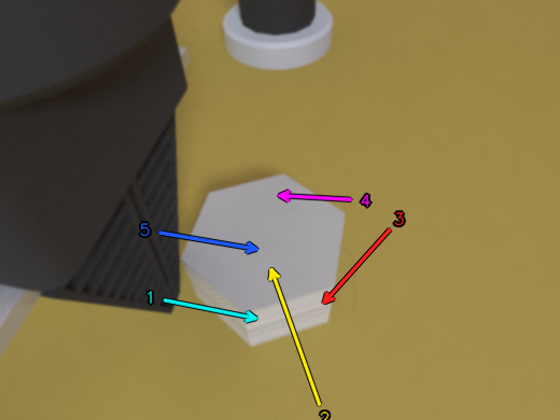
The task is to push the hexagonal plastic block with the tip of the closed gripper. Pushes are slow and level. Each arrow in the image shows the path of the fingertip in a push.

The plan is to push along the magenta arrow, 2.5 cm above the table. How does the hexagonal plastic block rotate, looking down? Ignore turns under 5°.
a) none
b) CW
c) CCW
c
